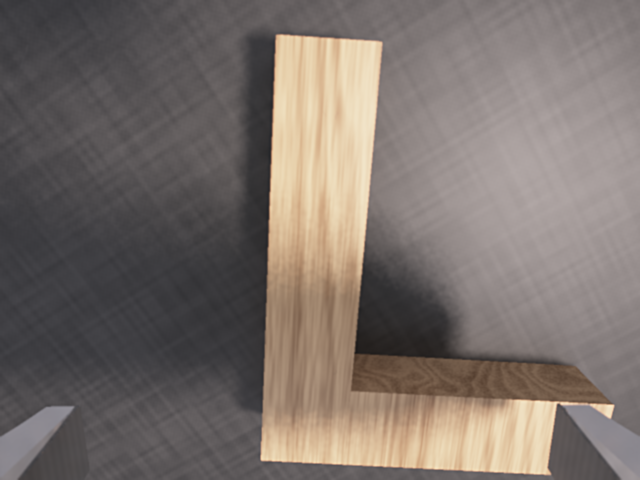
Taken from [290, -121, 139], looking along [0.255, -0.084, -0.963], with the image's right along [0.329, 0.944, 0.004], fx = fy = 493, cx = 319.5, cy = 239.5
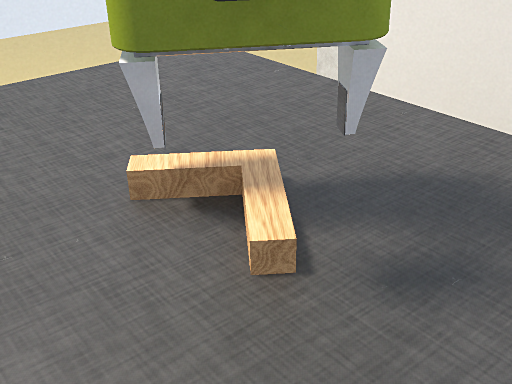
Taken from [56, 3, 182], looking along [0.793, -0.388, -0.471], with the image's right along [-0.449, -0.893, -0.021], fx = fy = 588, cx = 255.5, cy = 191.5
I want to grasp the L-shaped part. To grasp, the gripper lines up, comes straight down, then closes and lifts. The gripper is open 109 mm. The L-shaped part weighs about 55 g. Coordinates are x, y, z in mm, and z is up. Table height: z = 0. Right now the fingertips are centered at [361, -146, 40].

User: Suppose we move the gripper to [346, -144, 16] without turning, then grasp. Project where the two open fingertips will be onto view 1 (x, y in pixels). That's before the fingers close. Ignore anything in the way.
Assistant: [109, 334] and [506, 333]

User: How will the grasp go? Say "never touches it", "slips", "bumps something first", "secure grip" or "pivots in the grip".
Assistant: secure grip
